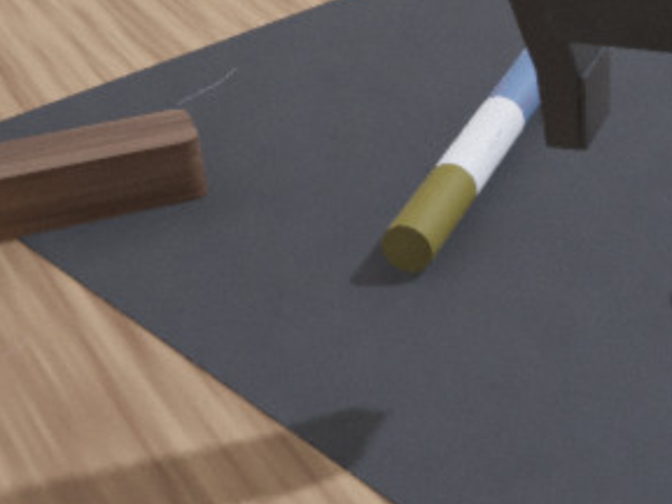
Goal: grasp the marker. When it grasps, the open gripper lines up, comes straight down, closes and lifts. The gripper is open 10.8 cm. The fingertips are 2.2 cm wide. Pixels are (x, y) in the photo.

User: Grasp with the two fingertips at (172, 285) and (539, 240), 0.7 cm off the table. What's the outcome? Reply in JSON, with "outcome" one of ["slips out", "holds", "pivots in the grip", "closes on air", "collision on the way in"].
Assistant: {"outcome": "slips out"}
